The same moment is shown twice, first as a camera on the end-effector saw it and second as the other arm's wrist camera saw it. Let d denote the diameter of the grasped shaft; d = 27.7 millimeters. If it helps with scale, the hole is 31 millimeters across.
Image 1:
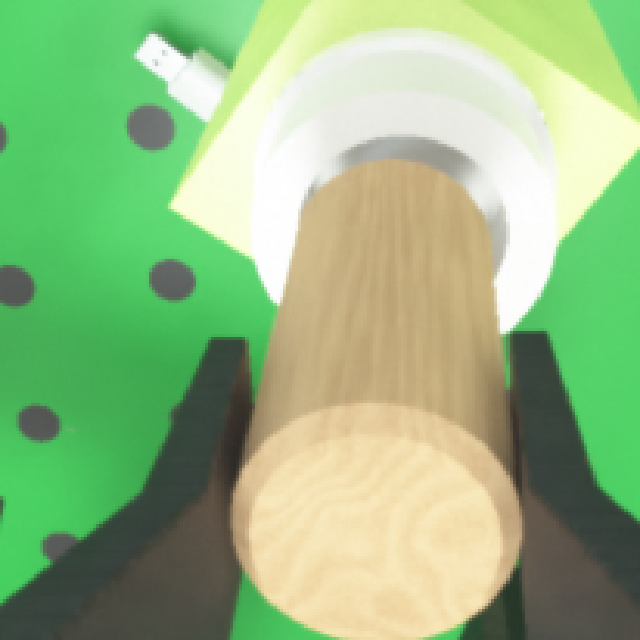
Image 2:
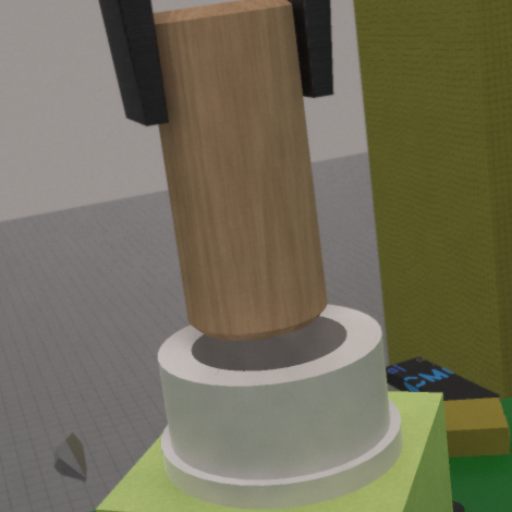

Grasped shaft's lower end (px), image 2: (258, 319)

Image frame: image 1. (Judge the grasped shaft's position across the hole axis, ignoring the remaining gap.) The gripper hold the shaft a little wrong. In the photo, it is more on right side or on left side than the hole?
Left side

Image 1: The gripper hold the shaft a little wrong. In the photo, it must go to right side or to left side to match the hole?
Right side
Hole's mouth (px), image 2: (268, 340)
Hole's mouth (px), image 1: (402, 234)
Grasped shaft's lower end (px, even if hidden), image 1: (393, 244)
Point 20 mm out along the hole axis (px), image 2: (256, 243)
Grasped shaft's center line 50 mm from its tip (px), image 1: (379, 466)

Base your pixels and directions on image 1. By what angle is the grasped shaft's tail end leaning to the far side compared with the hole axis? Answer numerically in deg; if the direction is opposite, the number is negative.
-1
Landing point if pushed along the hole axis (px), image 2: (261, 340)
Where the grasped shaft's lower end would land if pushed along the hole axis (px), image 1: (393, 230)
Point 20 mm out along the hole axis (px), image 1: (400, 304)
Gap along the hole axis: 4.5 mm
